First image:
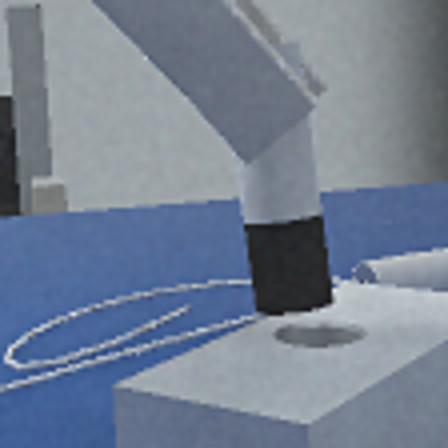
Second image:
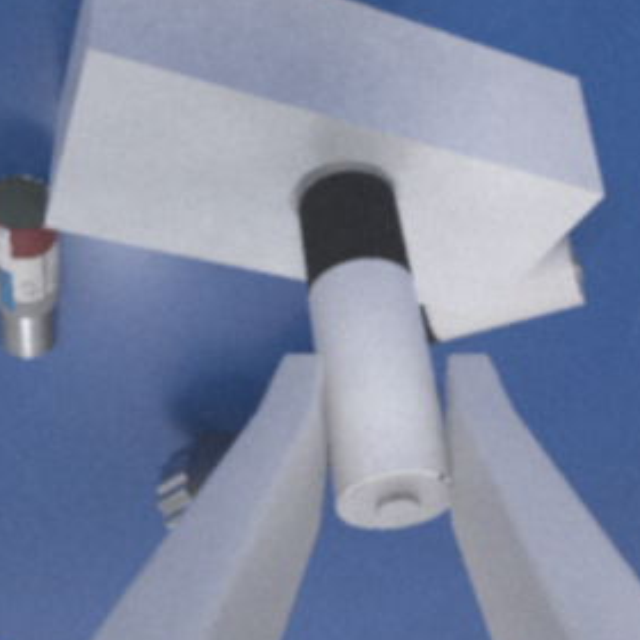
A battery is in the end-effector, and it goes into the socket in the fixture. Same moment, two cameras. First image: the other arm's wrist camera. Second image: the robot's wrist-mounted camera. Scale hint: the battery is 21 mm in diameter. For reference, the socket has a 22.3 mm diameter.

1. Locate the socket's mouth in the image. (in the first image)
[320, 333]

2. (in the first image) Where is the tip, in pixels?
[294, 307]

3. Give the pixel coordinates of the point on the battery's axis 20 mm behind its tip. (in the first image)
[285, 233]

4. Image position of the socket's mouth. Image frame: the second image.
[346, 199]

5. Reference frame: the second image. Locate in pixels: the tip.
[347, 206]

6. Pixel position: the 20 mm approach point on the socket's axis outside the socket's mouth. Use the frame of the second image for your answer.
[351, 274]

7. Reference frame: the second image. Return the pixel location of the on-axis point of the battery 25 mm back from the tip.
[362, 298]

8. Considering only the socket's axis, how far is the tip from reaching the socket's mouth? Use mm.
7.1 mm

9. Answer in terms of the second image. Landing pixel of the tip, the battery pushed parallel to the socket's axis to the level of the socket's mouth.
[345, 180]

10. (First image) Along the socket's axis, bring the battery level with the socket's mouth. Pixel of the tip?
[296, 333]

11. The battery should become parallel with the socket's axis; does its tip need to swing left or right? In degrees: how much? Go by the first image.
5 degrees left

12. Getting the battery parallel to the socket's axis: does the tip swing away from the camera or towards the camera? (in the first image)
away

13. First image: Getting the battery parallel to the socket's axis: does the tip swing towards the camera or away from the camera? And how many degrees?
5 degrees away

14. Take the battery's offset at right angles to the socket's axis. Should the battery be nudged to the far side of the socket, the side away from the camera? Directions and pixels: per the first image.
No

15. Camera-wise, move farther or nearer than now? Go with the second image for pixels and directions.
Farther

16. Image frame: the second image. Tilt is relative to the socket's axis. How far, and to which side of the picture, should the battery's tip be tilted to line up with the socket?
4° to the right

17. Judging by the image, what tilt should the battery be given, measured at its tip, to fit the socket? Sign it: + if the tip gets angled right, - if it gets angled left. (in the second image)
4°
